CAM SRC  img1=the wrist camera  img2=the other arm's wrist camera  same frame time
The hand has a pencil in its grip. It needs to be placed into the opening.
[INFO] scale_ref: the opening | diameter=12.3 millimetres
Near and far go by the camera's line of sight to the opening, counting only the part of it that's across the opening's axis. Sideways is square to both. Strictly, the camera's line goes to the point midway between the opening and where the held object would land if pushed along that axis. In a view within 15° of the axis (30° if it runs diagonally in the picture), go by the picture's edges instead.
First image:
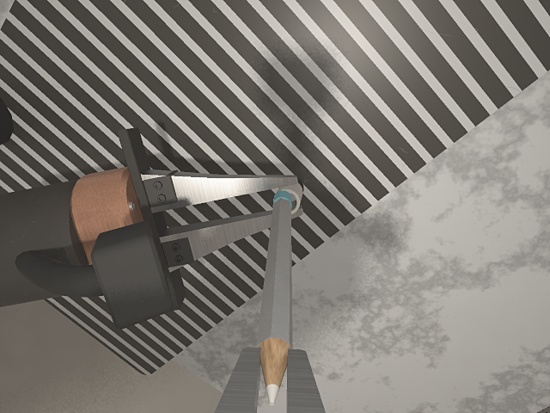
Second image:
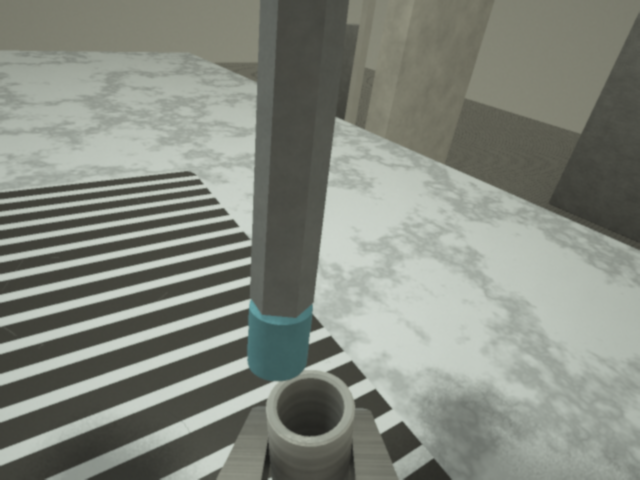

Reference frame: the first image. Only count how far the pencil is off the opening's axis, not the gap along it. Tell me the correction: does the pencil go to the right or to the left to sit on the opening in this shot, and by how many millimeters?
To the right, 3.0 millimeters

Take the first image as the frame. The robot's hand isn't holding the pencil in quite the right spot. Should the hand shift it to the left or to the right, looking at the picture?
It should shift it to the right.

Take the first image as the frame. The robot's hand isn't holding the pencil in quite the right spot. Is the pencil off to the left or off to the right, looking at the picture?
It's off to the left.

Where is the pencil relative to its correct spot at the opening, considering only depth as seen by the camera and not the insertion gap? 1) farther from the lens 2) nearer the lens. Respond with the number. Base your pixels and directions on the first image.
2

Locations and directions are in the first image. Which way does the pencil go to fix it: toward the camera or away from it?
Away from the camera, 4.9 mm.

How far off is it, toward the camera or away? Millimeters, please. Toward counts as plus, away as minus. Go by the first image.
+4.9 mm

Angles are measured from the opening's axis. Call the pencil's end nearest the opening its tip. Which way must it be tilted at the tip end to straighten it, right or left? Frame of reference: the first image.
right

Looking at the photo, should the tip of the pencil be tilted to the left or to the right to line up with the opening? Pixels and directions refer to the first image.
To the right.

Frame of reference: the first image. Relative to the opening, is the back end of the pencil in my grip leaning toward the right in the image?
Yes
